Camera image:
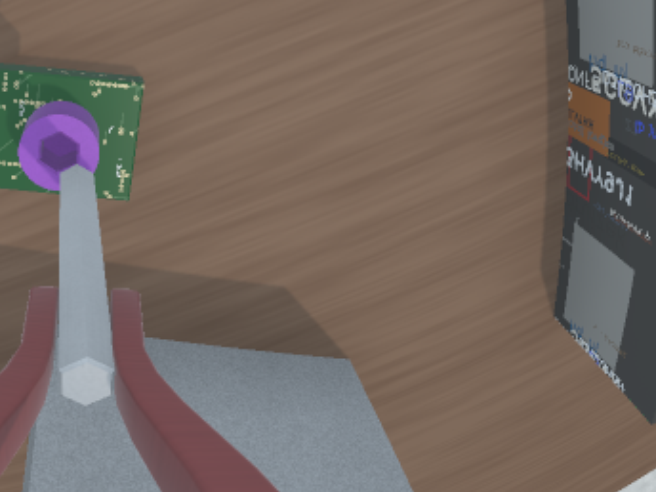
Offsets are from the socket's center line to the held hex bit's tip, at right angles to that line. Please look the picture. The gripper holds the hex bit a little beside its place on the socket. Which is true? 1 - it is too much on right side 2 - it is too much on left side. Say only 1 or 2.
1
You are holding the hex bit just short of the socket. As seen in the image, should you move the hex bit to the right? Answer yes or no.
No
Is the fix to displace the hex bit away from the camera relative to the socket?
No
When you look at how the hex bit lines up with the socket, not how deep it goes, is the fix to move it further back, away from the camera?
No
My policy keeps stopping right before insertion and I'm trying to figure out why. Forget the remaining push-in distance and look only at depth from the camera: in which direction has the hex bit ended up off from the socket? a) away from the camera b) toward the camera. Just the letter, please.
a
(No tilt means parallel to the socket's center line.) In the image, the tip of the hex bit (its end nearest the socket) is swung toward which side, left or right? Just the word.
left
